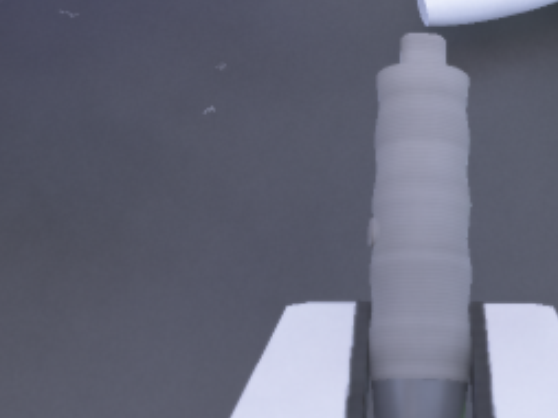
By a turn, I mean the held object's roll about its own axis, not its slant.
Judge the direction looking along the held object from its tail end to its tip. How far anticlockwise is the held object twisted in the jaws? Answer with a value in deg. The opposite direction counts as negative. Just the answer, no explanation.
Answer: -12
